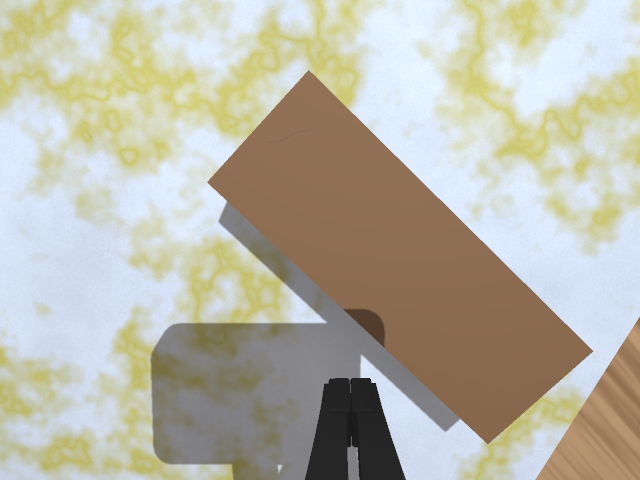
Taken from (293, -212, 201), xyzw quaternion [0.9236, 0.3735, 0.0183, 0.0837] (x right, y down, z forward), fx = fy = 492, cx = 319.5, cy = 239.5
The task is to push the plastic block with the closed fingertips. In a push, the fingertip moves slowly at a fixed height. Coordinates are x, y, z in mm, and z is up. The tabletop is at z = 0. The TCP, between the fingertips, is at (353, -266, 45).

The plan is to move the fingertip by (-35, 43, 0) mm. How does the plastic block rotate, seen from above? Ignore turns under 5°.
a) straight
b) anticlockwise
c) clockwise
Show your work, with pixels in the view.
The push goes from (350, 395) to (367, 235).
In the view, it goes mostly up.
The center of mass is at (394, 253). Projected to the push's height, it's at (401, 265).
The push's line passes left of the center of mass.
Pushing up, left of the center of mass, turns it clockwise.
Answer: c

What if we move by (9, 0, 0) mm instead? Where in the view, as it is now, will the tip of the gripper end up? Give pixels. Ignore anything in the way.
(367, 412)

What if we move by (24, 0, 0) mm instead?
(399, 441)

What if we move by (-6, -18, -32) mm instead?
(306, 379)
